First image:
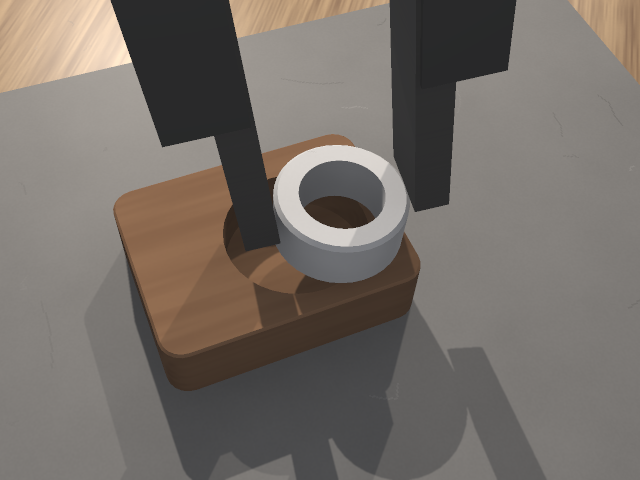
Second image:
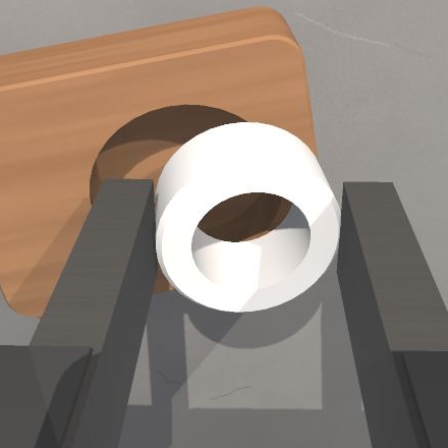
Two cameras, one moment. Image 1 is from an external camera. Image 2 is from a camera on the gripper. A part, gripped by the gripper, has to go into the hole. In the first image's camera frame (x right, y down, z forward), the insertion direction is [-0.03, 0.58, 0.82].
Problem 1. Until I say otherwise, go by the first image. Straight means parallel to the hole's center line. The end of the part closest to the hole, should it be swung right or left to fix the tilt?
It should be swung right.
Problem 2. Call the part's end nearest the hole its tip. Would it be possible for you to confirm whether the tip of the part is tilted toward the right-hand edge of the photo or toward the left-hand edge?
It is tilted toward the left-hand edge.
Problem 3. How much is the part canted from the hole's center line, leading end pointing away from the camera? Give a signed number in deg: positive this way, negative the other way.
-1
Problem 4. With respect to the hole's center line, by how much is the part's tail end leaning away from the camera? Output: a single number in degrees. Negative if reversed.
1
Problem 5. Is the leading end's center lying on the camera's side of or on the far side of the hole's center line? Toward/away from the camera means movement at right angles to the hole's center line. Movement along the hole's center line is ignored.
far side
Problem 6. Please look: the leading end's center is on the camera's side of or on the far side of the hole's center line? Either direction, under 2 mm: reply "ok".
ok
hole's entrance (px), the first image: (296, 231)
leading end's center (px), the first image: (337, 228)
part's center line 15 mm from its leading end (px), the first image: (342, 193)
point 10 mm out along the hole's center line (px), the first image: (296, 208)
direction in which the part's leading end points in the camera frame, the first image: [-0.07, 0.58, 0.81]
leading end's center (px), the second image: (241, 198)
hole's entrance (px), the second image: (187, 191)
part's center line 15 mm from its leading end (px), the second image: (251, 243)
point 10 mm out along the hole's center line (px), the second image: (188, 220)
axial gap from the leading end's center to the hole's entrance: 0.8 mm
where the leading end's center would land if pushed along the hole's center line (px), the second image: (240, 196)
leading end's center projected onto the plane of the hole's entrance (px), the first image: (337, 229)
